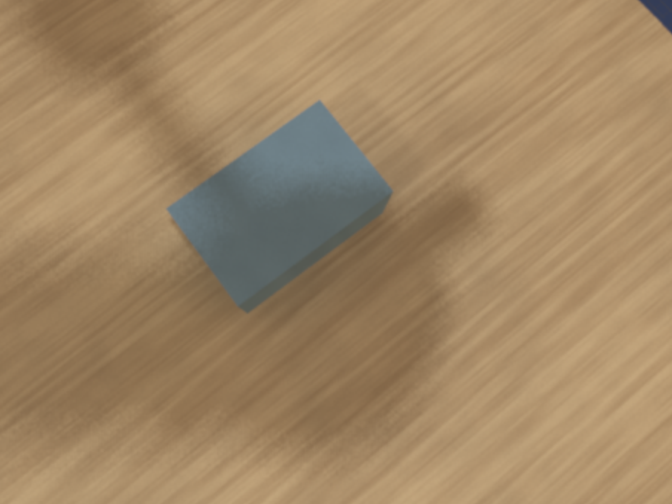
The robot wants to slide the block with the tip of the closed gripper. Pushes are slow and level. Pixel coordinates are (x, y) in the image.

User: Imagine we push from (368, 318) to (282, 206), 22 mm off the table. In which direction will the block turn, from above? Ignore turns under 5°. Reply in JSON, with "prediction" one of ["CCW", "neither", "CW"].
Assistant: {"prediction": "neither"}
